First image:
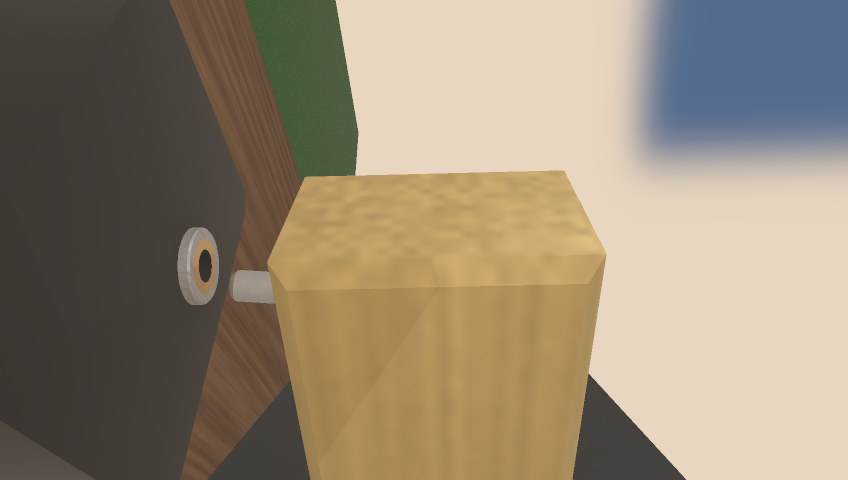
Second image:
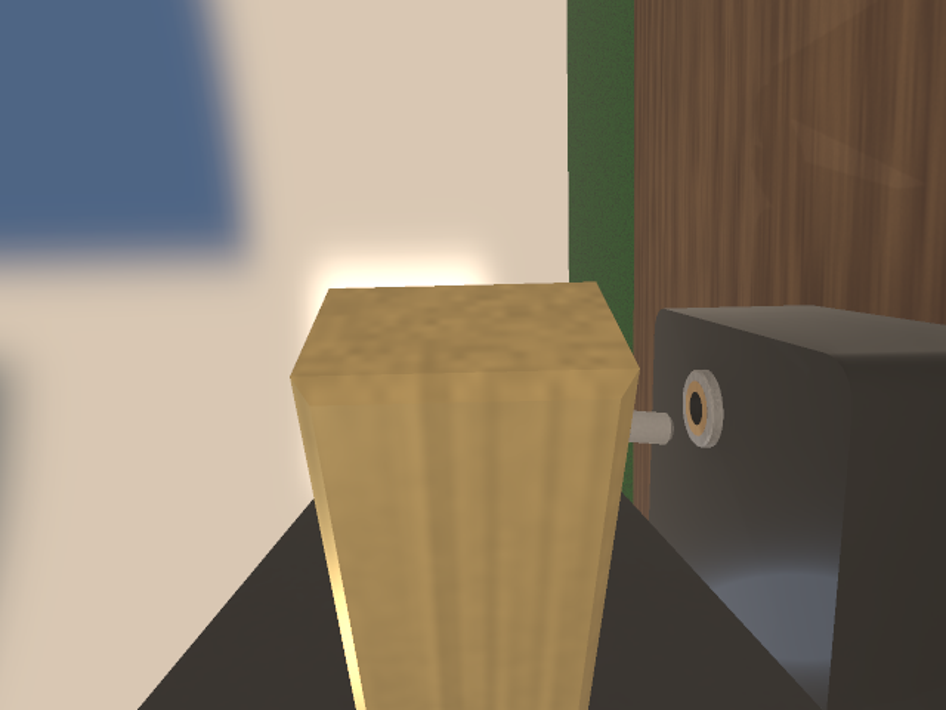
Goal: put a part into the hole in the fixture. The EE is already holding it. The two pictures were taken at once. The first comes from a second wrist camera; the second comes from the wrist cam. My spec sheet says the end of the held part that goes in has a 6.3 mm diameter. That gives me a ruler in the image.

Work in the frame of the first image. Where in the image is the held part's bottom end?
x=232, y=285
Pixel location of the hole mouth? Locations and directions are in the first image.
x=205, y=266
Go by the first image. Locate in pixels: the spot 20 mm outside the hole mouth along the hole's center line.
x=299, y=263
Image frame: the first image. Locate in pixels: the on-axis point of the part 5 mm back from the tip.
x=257, y=286
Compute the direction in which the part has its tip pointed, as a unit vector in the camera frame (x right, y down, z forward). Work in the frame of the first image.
[-1.00, -0.07, -0.05]
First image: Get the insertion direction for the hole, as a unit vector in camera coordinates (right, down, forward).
[-1.00, 0.03, 0.01]
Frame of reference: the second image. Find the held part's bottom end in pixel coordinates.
x=669, y=428
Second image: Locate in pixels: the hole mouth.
x=695, y=408
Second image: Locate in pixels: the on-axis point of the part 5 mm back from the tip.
x=645, y=427
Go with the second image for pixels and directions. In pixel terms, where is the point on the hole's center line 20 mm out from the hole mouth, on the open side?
x=601, y=410
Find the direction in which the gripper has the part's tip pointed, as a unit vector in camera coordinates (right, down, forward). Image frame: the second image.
[1.00, 0.08, 0.04]
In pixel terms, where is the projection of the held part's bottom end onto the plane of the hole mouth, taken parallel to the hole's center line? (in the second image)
x=708, y=428
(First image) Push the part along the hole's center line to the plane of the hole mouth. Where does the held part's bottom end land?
x=193, y=286
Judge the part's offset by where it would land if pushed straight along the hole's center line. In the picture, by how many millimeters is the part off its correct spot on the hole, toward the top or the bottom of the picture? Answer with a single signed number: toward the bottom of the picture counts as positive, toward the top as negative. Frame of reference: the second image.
+4.1 mm
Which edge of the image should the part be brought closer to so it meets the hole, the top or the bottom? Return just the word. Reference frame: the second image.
top
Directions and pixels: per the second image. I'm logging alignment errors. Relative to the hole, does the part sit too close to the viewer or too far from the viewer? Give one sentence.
It sits too close to the viewer.
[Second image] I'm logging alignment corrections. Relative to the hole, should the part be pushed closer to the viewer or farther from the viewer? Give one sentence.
It should be pushed farther from the viewer.
